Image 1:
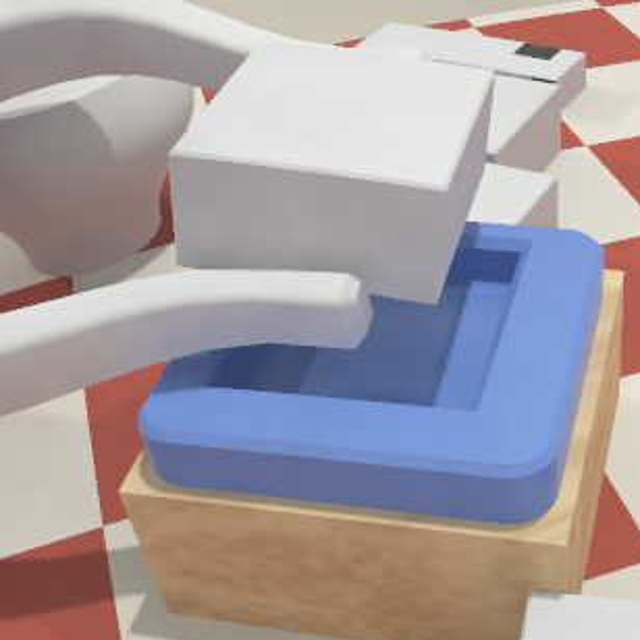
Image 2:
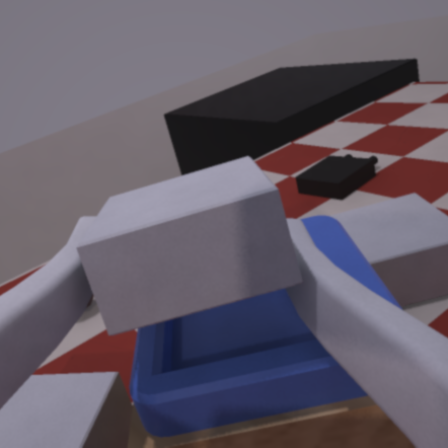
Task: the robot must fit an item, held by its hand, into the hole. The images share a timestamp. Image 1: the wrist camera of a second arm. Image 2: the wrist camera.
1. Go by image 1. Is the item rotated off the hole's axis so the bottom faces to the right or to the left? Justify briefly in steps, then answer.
Bottom at (339, 215)
20 mm back along its center line: (341, 123)
If it were straight, that would be at (326, 123)
The difference has a component of 15.5 px to the right
At about 5.62 px/mm, that's 15.5 / 5.62 = 2.8 mm
Its top leans asin(2.8 / 20) = 8° that way, so its bottom points to the left
=> Left
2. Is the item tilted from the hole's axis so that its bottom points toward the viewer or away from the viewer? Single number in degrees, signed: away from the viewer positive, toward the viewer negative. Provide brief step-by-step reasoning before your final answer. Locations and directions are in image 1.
If it were straight, the item would be seen about 59° from end-on
It's seen about 57° from end-on
Its top leans 59 - 57 = 2° toward the viewer, so its bottom points away from the viewer
=> +2
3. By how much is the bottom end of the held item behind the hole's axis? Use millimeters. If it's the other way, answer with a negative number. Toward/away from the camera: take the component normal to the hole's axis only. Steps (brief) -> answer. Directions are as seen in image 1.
Image 1: bottom at (339, 215), hole at (370, 305)
Image 2: bottom at (201, 272), hole at (240, 294)
Let g be the gap along the axis, d the offset away from image 1's camera, and s the offset to the right in image 1
s ≈ -3.3 mm
In image 1 it looks 17.9 mm out along the axis: 0.81 g + 0.59 d + 0.01 s = 17.9
In image 2 it looks -8.8 mm across the axis (right is positive): -0.94 d - 0.33 s = -8.8
Solving: g = 14.5 mm, d = 10.5 mm
=> +10.5
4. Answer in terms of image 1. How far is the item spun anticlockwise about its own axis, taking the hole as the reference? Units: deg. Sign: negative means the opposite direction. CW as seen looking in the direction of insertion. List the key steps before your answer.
Across its bottom, its midline runs from (225, 200) to (458, 234)
Matched to the hole, that would run from (227, 197) to (457, 236)
So it's rolled about 2° anticlockwise
=> +2
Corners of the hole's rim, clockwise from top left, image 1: (292, 229), (521, 243), (468, 402), (204, 379)
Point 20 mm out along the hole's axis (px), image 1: (357, 217)
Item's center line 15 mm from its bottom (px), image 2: (186, 223)
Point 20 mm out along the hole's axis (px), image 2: (224, 237)
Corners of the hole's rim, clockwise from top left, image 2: (166, 272), (302, 239), (346, 327), (159, 368)
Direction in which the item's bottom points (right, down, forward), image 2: [0.29, 0.93, 0.21]
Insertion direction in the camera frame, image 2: [0.27, 0.90, 0.35]
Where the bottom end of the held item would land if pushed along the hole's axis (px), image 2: (214, 314)
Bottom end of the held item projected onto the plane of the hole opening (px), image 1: (348, 277)
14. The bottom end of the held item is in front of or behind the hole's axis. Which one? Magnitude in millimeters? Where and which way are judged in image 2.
6.2 mm in front
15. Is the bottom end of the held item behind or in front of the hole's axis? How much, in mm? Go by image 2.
6.2 mm in front
